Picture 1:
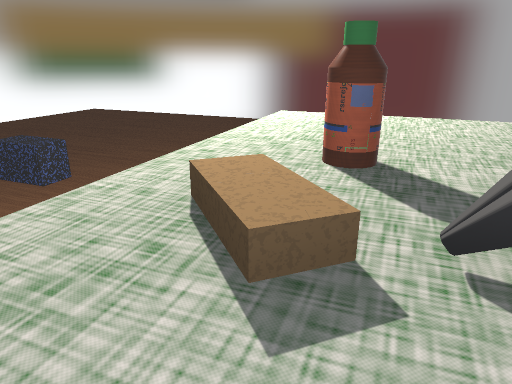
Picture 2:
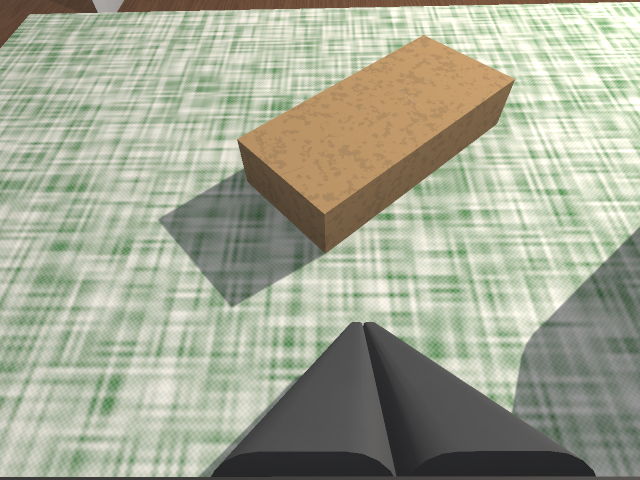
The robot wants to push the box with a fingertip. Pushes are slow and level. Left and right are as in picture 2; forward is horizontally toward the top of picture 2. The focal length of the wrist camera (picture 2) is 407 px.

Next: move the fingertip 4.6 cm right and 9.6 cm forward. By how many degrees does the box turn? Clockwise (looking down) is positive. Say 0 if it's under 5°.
-7

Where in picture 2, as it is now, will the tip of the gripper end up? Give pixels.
(447, 142)

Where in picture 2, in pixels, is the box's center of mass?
(380, 130)
